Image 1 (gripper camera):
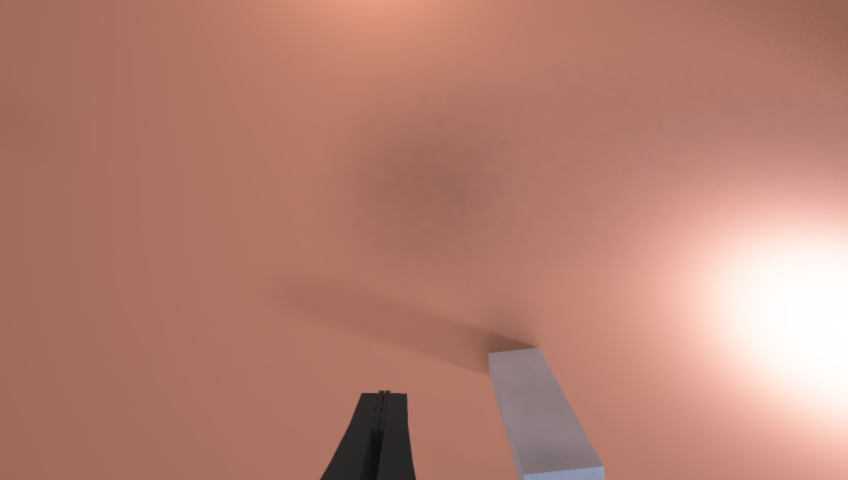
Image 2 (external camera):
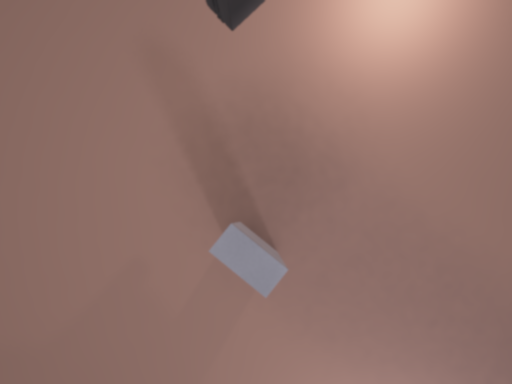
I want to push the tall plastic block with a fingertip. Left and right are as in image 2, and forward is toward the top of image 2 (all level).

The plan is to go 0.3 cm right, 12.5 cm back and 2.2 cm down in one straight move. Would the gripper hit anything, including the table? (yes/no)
no
